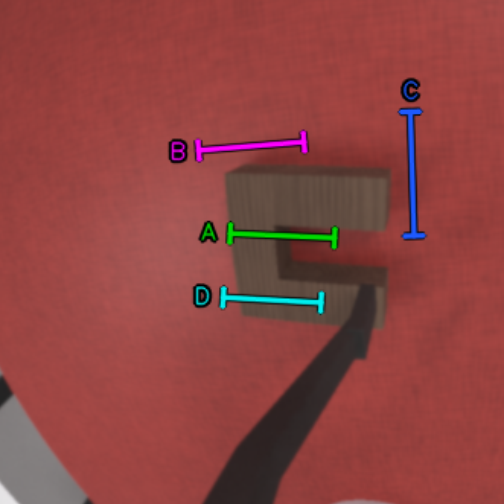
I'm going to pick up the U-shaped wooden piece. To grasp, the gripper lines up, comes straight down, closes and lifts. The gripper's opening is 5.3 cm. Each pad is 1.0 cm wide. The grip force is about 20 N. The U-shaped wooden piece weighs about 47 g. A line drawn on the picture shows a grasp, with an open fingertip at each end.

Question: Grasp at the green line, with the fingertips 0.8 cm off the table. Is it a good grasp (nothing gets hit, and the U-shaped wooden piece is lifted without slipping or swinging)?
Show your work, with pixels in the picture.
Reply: Open fingertips: [230, 233] and [334, 237]
Way in: clear.
The fingers overlap it by 1.3 cm from their tips.
Width at the pads: 2.1 cm
Once gripped, the pads press on it head-on.
Weight: about 47 g
Center of mass: [302, 245], 2.2 cm horizontally from the middle of where it's gripped
The pads can hold that.
Answer: Yes.
